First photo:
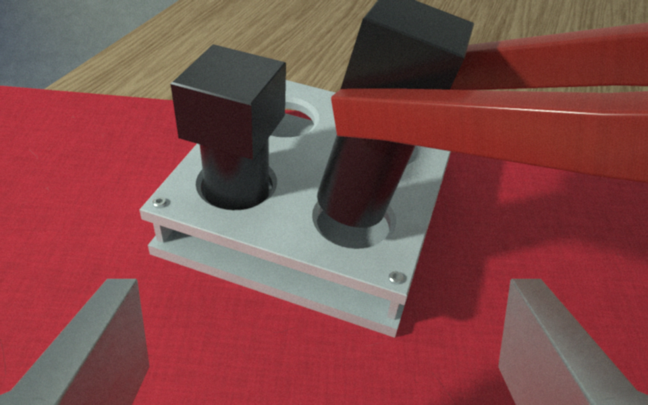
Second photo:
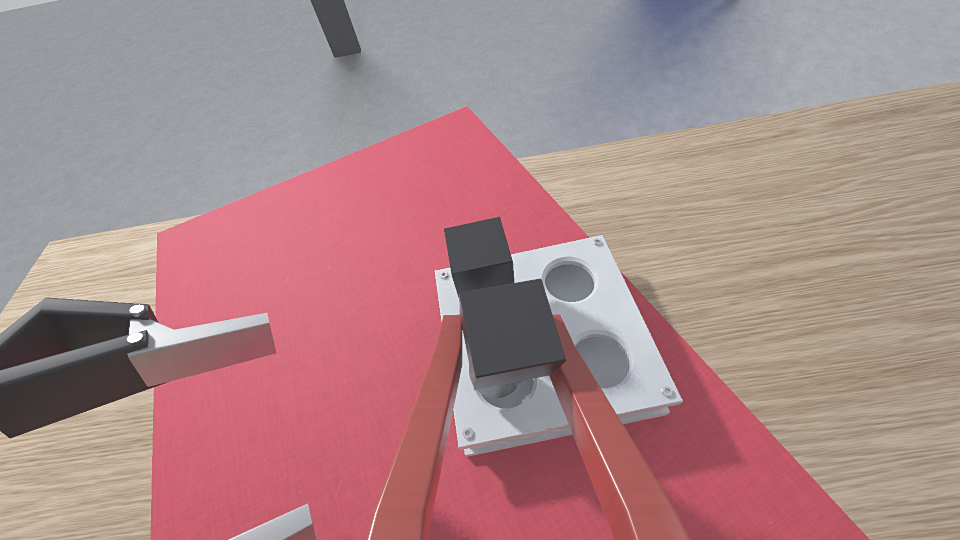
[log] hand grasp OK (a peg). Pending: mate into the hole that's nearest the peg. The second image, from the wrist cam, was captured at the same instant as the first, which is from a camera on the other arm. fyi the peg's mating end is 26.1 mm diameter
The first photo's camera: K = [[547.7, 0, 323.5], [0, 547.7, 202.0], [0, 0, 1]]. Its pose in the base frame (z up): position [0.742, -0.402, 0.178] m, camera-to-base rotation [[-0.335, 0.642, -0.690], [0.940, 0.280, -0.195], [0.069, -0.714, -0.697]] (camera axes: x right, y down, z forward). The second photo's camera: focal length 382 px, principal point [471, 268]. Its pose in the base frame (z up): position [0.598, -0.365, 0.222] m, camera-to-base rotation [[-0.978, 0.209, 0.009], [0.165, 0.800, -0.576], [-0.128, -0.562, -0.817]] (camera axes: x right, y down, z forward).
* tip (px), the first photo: [351, 202]
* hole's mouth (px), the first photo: [354, 217]
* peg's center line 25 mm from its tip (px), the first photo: [372, 148]
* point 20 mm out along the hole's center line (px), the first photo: [360, 178]
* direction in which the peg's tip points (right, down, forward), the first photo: [-0.25, 0.73, 0.63]
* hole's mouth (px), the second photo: [505, 378]
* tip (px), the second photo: [495, 370]
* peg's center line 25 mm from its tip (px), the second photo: [499, 358]
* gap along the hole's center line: 11.1 mm
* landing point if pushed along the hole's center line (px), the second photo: [496, 378]
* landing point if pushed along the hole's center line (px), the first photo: [348, 223]
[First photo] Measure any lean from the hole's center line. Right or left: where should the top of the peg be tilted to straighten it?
left
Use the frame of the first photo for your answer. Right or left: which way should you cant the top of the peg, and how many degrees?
Left, 10 degrees
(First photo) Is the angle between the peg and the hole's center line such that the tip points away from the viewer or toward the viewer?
toward
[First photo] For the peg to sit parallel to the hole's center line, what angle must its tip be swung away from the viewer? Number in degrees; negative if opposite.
5
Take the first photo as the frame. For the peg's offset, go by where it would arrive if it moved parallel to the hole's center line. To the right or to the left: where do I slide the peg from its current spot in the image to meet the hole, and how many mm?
To the right, 1.9 mm
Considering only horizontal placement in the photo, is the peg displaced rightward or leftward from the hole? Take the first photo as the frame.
It's displaced leftward.
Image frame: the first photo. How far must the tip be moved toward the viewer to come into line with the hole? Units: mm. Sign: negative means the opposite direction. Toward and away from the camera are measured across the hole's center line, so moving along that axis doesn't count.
-3.7
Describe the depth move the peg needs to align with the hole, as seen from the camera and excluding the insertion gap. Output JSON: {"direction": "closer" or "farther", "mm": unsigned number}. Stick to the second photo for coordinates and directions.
{"direction": "closer", "mm": 1.1}
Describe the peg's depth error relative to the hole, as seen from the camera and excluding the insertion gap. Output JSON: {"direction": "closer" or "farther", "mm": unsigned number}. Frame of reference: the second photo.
{"direction": "farther", "mm": 1.1}
